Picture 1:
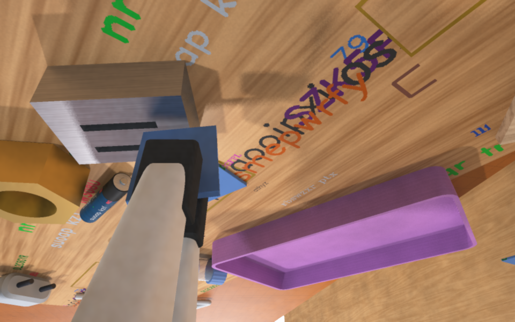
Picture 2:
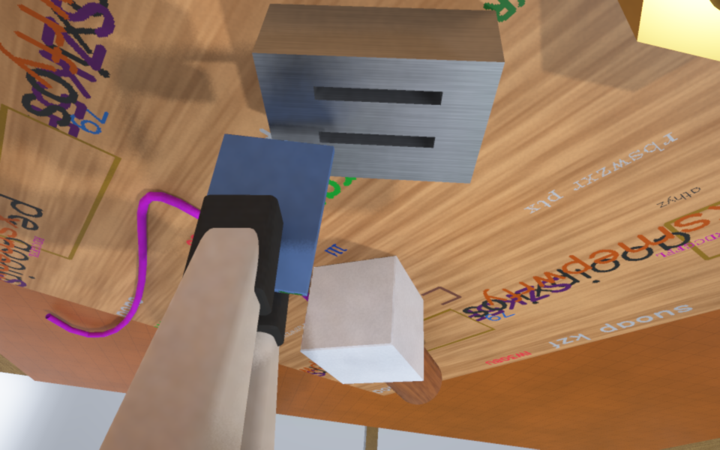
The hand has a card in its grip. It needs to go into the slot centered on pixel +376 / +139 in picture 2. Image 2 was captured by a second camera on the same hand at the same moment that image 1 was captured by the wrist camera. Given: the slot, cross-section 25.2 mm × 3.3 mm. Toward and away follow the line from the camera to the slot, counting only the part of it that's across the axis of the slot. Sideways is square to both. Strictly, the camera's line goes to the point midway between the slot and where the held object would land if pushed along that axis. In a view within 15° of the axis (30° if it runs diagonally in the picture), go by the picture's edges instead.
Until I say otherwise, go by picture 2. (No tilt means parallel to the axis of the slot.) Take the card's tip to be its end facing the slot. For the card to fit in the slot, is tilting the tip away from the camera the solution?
Yes
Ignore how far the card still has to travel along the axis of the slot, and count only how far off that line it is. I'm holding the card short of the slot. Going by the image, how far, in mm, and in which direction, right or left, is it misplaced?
20.5 mm, left
